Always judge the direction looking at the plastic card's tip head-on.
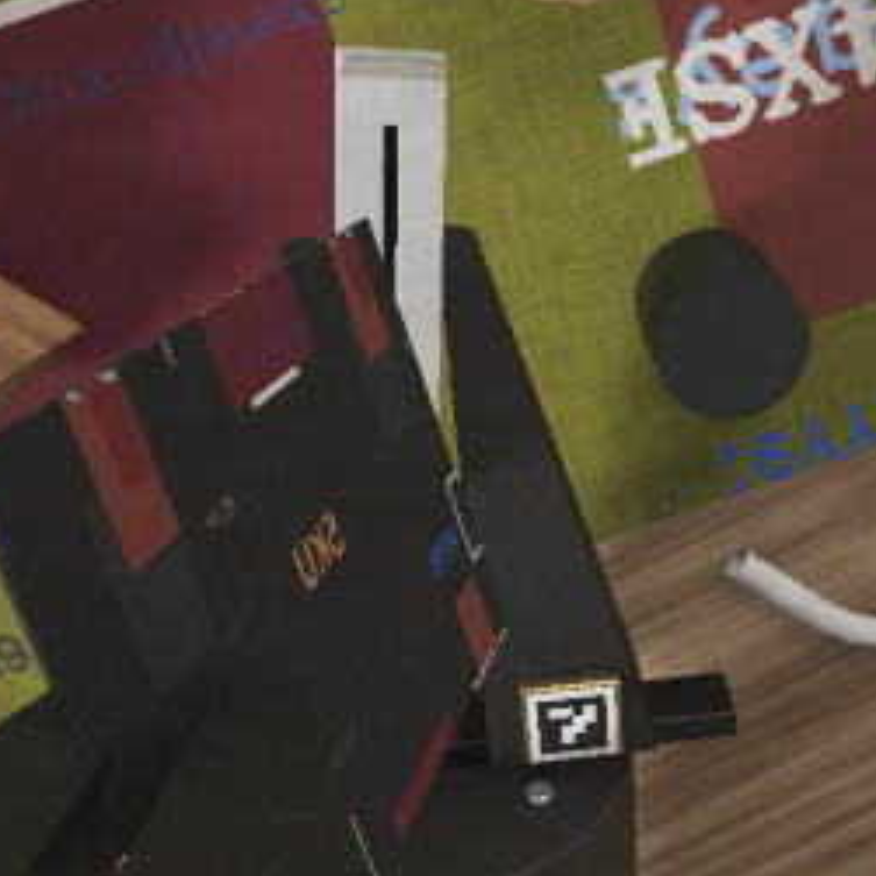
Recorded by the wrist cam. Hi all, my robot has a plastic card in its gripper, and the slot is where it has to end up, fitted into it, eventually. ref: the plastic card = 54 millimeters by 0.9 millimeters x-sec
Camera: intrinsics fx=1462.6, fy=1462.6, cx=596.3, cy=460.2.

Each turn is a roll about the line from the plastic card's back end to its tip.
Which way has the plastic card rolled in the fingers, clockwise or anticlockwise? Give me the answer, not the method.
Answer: Clockwise
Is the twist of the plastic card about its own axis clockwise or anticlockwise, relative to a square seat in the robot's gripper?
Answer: Clockwise
